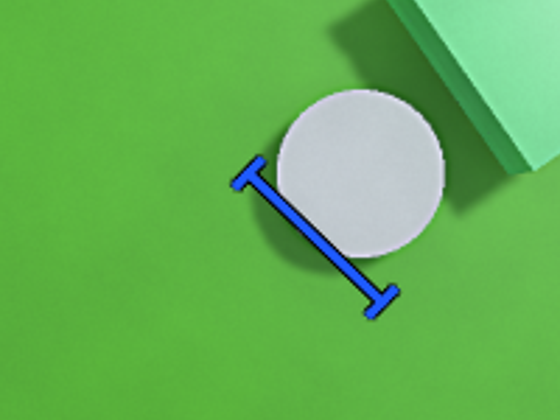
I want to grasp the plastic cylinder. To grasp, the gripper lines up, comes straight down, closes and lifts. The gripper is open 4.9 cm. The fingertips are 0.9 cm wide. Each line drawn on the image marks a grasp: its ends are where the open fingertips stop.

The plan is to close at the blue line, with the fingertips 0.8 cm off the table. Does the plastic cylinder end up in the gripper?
No
